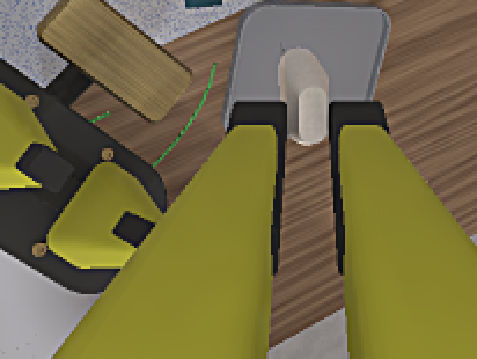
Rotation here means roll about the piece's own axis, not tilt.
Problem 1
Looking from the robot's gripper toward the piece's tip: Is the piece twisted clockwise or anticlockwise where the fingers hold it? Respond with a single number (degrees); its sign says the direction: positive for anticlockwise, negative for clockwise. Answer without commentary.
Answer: 1

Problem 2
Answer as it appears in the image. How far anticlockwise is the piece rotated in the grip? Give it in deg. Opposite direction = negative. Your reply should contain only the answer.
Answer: 1
